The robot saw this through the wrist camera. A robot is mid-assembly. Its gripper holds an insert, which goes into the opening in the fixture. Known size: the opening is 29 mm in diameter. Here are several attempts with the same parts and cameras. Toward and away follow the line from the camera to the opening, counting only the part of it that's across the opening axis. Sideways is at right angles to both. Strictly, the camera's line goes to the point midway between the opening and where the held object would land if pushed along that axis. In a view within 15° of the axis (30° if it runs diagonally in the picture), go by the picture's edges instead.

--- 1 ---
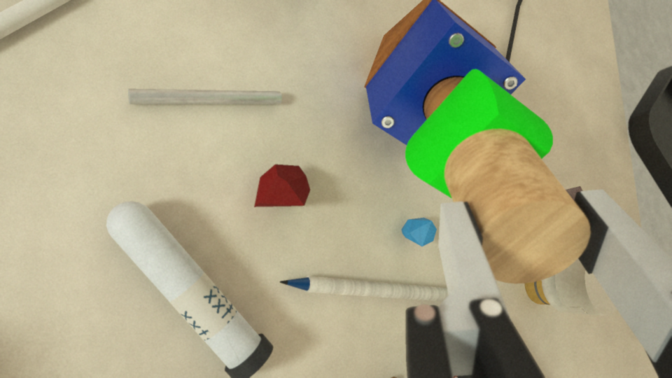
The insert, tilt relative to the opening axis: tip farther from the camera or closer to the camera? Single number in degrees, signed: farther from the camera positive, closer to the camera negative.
0

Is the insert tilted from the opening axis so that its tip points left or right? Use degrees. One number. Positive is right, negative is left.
0

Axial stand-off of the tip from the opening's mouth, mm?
0.9 mm

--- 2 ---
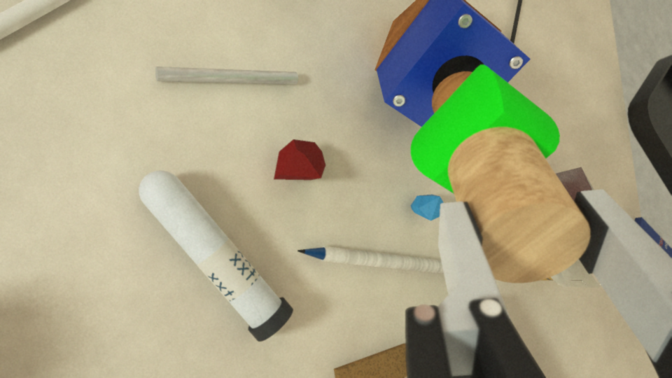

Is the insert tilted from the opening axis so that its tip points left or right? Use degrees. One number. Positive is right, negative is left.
2

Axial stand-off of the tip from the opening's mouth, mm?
18.0 mm

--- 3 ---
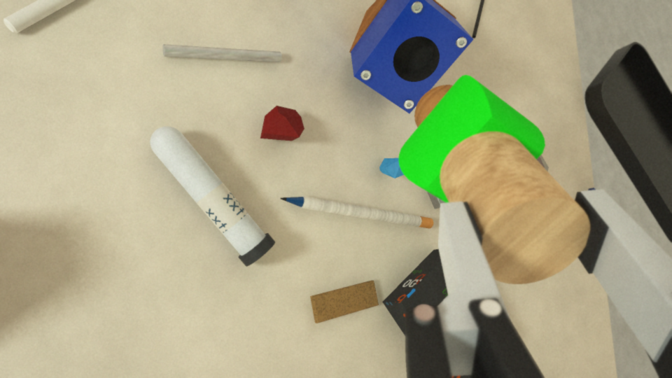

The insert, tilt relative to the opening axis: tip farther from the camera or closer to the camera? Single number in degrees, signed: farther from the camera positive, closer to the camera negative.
1

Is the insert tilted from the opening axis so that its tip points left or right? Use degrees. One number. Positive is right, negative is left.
-4

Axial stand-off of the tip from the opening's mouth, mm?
69.5 mm

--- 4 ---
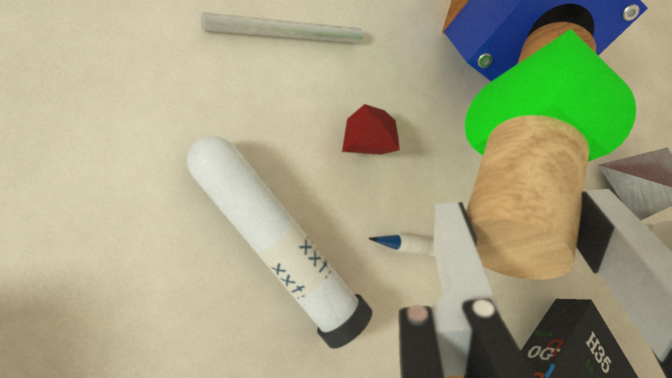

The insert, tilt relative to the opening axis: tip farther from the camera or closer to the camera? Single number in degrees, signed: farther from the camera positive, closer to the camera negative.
12

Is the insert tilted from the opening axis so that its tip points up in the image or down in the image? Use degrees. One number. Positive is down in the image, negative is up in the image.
-29

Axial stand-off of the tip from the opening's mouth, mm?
7.2 mm

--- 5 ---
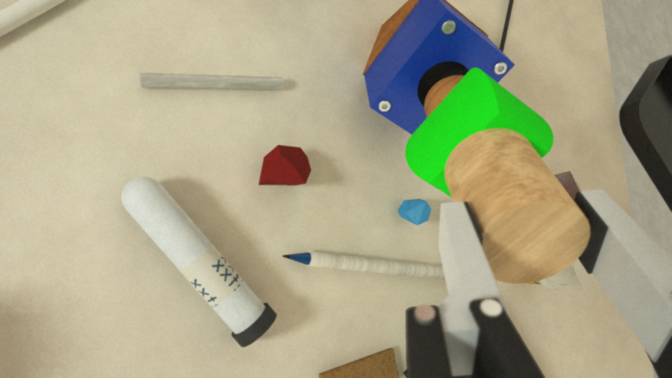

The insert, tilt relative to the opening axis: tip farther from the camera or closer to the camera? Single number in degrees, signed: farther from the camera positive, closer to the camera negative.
0

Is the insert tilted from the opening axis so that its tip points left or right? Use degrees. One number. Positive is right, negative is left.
0

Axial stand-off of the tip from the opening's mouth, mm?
16.8 mm

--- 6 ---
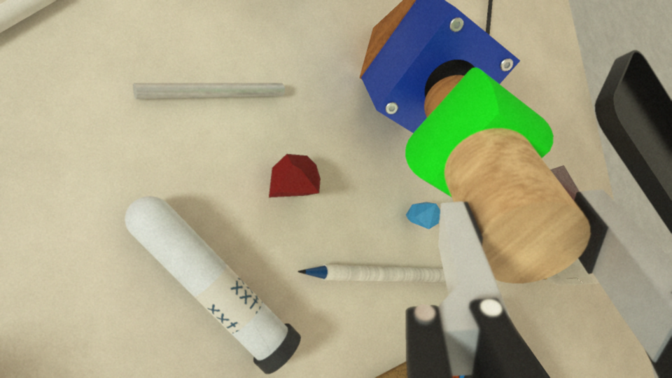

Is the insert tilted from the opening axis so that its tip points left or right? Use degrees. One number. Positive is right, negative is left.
5

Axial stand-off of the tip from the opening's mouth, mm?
12.5 mm

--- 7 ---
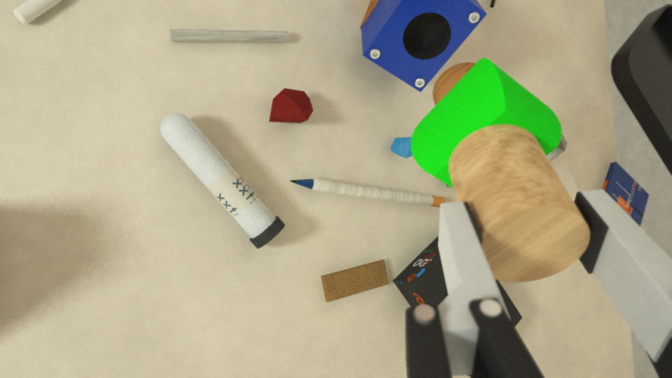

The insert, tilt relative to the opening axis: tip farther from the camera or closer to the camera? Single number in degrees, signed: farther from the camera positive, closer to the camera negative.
0

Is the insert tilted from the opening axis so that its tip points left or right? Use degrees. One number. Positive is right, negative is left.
0

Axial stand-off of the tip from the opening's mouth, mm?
69.9 mm

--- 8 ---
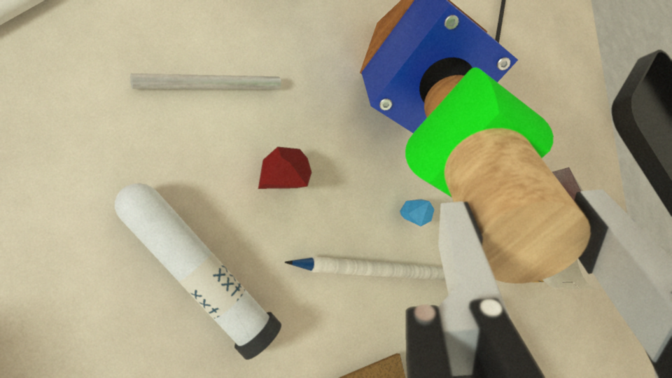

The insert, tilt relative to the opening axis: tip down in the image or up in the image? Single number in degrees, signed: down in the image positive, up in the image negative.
0

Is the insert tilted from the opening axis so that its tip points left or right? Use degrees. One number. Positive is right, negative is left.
2

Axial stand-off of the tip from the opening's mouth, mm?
12.3 mm
